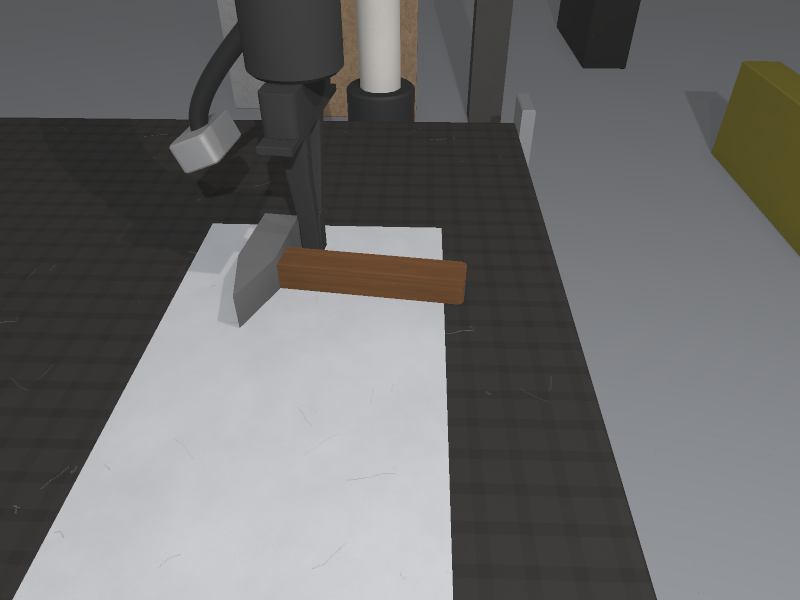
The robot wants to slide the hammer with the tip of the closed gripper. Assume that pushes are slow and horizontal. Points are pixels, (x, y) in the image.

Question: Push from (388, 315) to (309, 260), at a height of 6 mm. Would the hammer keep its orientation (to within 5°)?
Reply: No
